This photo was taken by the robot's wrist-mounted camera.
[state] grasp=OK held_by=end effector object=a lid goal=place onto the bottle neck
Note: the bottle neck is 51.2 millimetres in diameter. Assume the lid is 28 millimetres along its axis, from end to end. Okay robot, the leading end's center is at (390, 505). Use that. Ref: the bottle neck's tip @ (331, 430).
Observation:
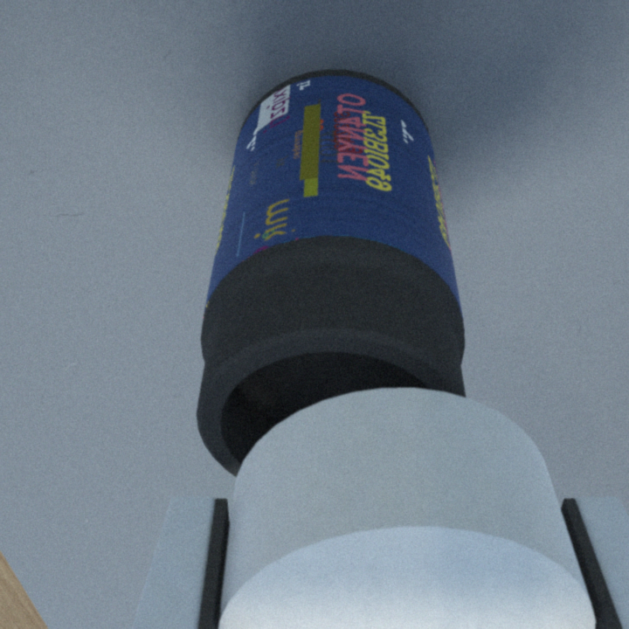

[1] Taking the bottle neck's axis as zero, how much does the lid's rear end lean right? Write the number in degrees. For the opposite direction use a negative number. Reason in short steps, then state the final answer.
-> Leading end at (390, 505)
20 mm back along its center line: (399, 603)
If it were straight, that would be at (396, 610)
The difference has a component of 3.3 px right
At about 6.23 px/mm, that's 3.3 / 6.23 = 0.5 mm
Its rear end leans asin(0.5 / 20) = 1° that way, so its leading end points left
So: +1
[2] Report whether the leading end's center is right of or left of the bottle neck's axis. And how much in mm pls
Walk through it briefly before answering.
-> Leading end at (390, 505), bottle neck at (331, 430)
Gap along the axis ≈ 12.3 mm
Pushed straight on, it lands at (386, 450)
Its miss has a component of 54.7 px right
Scale that way ≈ 5.26 px/mm
Offset = 54.7 / 5.26 = 10.4 mm
So: right, 10.4 mm
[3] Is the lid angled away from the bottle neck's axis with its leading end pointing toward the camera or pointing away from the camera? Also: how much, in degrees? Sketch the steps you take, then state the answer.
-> Leading end at (390, 505)
20 mm back along its center line: (399, 603)
If it were straight, that would be at (396, 610)
The difference has a component of 6.8 px toward the camera
At about 3.01 px/mm, that's 6.8 / 3.01 = 2.3 mm
Its rear end leans asin(2.3 / 20) = 7° that way, so its leading end points away from the camera
So: away, 7°
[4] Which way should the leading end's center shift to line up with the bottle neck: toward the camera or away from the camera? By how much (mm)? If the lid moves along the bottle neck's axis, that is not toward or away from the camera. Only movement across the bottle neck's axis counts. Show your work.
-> Leading end at (390, 505), bottle neck at (331, 430)
Gap along the axis ≈ 12.3 mm
Pushed straight on, it lands at (386, 450)
Its miss has a component of 21.2 px away from the camera
Scale that way ≈ 3.31 px/mm
Offset = 21.2 / 3.31 = 6.4 mm
So: toward, 6.4 mm
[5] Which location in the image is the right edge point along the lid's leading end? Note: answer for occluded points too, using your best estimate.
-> (548, 500)
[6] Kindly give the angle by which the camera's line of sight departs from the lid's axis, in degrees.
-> 50°
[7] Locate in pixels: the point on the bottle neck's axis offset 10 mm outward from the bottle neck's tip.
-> (331, 474)
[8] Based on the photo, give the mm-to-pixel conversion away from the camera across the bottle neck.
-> 3.4
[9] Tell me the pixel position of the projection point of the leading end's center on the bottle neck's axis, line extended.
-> (331, 485)
